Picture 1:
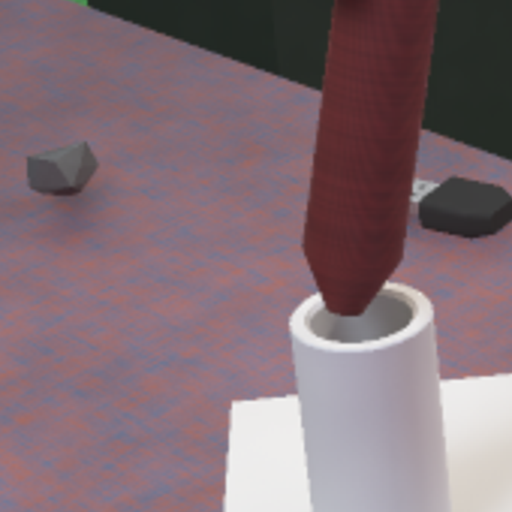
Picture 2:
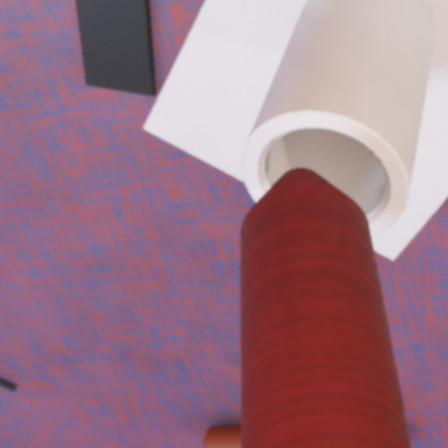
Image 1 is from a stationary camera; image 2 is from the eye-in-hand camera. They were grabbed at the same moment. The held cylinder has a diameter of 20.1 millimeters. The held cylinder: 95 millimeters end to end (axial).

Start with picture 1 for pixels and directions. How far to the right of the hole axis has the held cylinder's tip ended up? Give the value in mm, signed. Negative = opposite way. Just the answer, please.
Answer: -3.2
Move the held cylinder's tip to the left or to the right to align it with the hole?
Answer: Right
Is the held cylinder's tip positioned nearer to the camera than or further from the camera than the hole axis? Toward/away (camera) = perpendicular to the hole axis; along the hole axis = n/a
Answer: Nearer
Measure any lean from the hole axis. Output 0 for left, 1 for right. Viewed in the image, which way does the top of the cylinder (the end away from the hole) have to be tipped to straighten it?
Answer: 0
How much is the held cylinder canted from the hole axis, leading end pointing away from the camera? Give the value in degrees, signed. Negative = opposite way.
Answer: -8.9
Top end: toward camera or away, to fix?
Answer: toward
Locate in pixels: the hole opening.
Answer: [361, 314]
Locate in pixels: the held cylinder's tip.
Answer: [344, 310]
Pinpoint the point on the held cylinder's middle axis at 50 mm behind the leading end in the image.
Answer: [377, 66]
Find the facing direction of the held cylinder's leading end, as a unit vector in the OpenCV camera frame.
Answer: [-0.14, 0.98, 0.17]
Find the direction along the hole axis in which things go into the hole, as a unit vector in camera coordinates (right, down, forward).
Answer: [0.07, 0.94, 0.34]
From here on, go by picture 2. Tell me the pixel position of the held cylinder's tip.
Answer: [300, 185]
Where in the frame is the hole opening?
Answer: [322, 180]
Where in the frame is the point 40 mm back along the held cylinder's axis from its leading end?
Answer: [319, 387]
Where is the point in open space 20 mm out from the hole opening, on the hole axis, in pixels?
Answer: [297, 268]
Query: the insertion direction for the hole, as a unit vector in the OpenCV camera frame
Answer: [0.29, -0.50, 0.82]
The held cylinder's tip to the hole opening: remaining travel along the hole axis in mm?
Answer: 2.1 mm
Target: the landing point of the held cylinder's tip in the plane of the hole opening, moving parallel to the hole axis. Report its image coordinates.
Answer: [302, 177]
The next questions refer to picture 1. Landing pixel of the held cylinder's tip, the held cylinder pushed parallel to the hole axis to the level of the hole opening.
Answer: [345, 319]
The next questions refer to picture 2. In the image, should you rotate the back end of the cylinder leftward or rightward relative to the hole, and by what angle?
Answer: Leftward, 14.7°
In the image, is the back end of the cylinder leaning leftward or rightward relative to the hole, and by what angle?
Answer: Rightward, 14.7°
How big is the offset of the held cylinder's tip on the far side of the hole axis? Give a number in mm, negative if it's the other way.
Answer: +0.6
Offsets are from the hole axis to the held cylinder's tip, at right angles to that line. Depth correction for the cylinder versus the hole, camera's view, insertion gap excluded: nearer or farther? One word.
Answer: nearer
